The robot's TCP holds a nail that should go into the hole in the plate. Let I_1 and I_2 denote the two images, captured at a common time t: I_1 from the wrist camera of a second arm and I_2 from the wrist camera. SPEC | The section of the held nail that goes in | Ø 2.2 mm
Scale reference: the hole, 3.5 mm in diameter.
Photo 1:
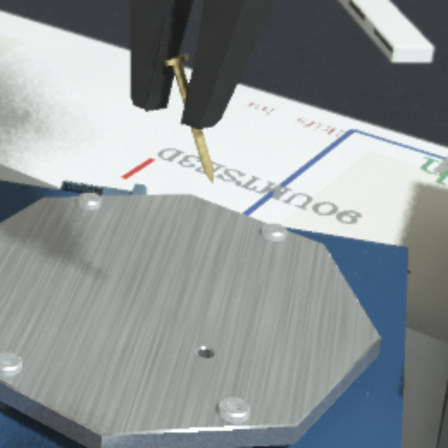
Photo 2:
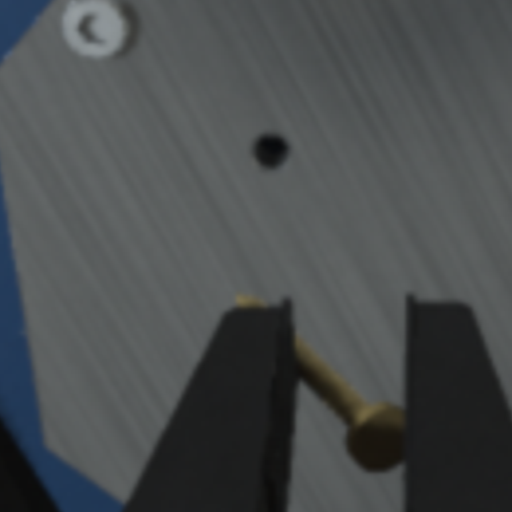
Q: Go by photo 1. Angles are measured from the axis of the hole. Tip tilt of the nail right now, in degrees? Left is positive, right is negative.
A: -22°
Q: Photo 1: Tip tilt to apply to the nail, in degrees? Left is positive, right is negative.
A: +22°
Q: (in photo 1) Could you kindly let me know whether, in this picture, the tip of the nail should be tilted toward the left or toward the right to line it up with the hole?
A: The tip should be tilted toward the left.
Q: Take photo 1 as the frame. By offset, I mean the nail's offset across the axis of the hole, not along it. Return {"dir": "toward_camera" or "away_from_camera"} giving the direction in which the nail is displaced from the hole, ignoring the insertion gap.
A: {"dir": "toward_camera"}
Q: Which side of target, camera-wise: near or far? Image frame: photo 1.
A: Near.
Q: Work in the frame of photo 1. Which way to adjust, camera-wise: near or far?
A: Far.
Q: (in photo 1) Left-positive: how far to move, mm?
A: -2.0 mm
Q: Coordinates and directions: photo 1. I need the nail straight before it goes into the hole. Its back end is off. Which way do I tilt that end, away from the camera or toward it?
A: Toward the camera.
